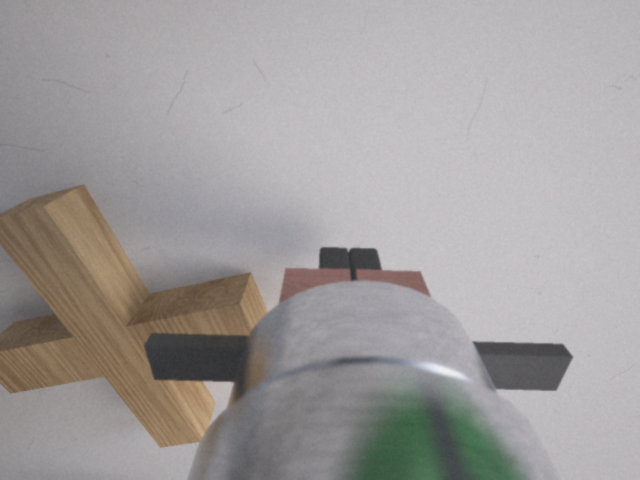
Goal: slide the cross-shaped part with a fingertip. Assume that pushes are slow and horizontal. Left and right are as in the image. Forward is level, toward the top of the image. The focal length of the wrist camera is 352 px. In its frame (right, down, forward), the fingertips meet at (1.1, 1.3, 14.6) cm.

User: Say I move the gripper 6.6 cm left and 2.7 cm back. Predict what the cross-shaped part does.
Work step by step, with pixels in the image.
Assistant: The push goes from (347, 271) to (200, 320).
In the image, it goes mostly left.
The center of mass is at (127, 334). Projected to the push's height, it's at (120, 345).
The push's line passes through the center of mass.
Pushing left, through the center of mass, slides it with almost no turn.
Answer: It slides along with almost no turn.

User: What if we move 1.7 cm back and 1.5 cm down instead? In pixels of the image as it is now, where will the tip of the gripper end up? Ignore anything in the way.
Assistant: (344, 282)
